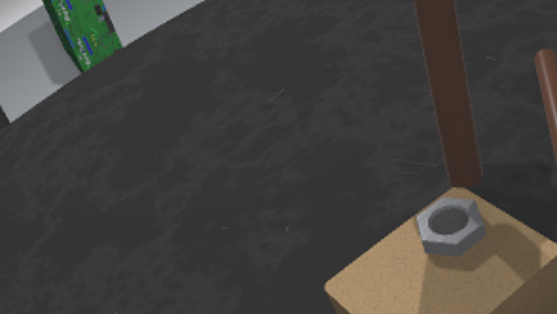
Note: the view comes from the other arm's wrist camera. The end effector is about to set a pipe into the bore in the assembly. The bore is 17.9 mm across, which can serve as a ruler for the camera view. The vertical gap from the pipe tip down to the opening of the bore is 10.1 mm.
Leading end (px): (465, 177)
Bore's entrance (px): (448, 219)
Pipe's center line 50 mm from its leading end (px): (448, 85)
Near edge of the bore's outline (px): (451, 232)
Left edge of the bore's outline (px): (430, 224)
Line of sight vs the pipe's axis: 56°
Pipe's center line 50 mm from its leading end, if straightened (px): (447, 91)
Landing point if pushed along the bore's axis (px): (469, 193)
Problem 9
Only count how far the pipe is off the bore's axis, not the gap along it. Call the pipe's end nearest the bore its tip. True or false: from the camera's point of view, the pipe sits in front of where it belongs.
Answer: False
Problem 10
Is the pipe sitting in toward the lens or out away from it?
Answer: out
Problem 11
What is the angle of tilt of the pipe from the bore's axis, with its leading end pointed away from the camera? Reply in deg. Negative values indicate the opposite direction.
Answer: -5
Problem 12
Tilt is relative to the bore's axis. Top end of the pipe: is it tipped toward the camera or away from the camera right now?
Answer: away
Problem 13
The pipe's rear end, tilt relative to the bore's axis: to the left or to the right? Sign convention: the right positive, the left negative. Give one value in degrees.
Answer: 1
